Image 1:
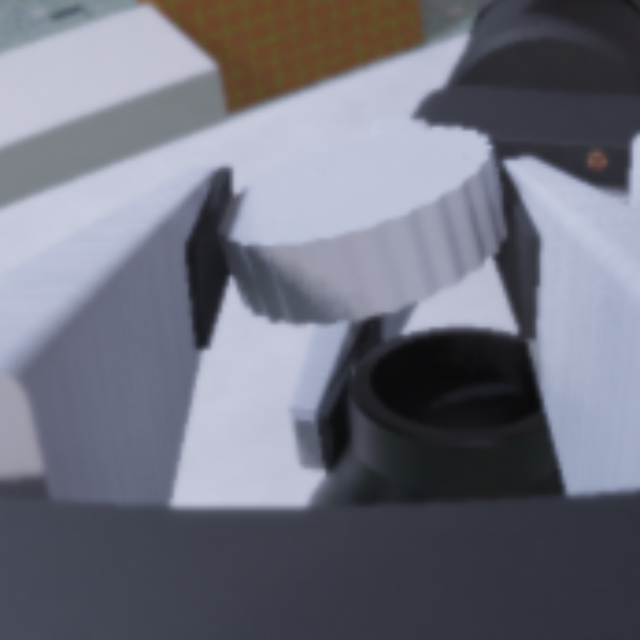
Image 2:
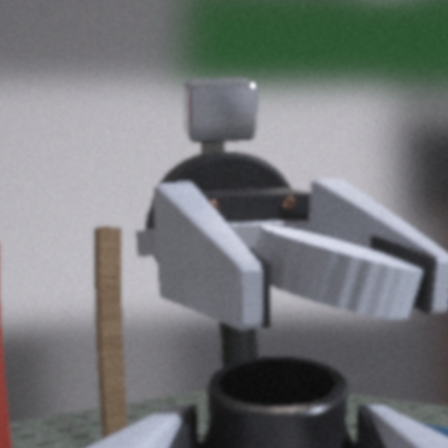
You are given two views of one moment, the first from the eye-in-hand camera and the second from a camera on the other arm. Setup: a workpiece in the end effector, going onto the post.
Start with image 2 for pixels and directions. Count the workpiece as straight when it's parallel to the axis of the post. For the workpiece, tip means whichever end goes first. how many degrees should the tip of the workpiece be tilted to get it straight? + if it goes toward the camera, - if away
-4.8°

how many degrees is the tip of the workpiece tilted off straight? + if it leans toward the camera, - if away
+4.8°

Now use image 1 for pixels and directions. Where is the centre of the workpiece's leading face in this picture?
(373, 253)

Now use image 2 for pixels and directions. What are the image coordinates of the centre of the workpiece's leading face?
(329, 291)

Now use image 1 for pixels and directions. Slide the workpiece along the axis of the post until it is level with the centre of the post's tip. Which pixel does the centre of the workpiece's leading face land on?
(376, 383)

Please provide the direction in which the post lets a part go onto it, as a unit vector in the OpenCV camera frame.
[0.02, 0.95, 0.30]

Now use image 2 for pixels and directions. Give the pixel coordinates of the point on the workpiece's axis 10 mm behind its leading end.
(338, 256)

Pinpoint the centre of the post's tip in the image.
(277, 381)

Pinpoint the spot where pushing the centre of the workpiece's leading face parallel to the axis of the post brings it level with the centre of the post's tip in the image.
(326, 373)

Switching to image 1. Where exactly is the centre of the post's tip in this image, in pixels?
(463, 377)

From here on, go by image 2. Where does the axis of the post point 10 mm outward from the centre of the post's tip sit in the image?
(277, 347)

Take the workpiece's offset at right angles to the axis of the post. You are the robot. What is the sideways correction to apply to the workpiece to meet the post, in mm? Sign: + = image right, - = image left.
-14.0 mm

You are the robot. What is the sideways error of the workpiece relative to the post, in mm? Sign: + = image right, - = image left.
+14.0 mm

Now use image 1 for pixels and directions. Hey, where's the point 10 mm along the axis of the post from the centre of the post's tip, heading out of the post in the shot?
(464, 327)

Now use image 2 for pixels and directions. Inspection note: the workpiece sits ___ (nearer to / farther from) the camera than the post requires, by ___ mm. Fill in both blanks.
Farther from, 6.5 mm

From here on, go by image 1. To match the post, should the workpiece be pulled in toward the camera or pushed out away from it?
Pushed out
